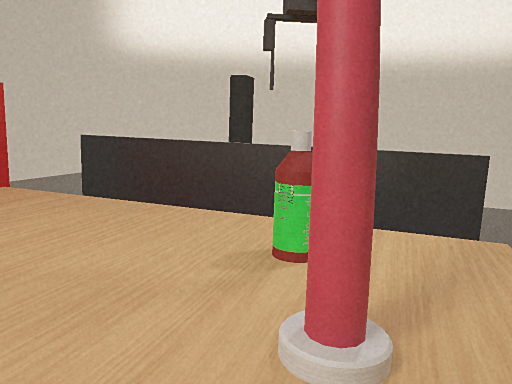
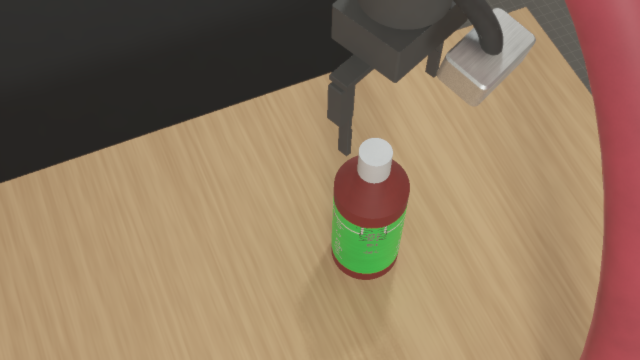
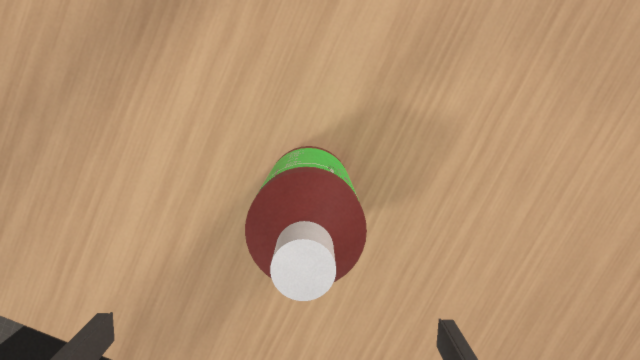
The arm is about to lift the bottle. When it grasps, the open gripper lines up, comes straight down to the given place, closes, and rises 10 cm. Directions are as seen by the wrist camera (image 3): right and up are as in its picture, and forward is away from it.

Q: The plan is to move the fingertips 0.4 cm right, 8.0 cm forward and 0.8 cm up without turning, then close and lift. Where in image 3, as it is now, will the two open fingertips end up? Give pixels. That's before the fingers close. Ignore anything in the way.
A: [199, 254] and [400, 258]

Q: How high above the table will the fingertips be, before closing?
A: 15.1 cm

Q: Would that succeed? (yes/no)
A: yes

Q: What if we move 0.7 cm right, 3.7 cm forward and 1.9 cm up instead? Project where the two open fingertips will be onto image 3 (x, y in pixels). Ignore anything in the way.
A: [177, 244] and [429, 249]

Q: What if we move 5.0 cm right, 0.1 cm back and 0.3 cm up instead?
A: [279, 318] and [601, 324]

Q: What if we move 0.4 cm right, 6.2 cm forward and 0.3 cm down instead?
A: [188, 285] and [407, 289]

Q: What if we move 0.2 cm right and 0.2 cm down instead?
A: [121, 333] and [445, 338]

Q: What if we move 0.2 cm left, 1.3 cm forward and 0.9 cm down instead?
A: [127, 340] and [421, 345]

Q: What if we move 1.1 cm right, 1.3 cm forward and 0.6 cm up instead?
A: [165, 295] and [457, 300]
